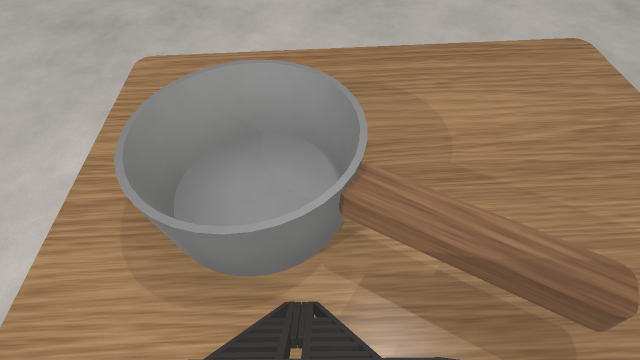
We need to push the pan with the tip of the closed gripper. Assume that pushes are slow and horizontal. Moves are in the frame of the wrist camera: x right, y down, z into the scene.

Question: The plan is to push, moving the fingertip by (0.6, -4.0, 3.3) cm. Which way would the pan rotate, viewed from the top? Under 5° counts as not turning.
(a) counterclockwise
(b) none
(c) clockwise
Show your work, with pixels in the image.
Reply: The push goes from (301, 306) to (317, 198).
In the image, it goes mostly up.
The center of mass is at (266, 176). Projected to the push's height, it's at (264, 166).
The push's line passes right of the center of mass.
Pushing up, right of the center of mass, turns it counterclockwise.
Answer: a

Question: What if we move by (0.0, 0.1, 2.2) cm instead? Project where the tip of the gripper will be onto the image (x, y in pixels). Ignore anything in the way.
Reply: (304, 291)
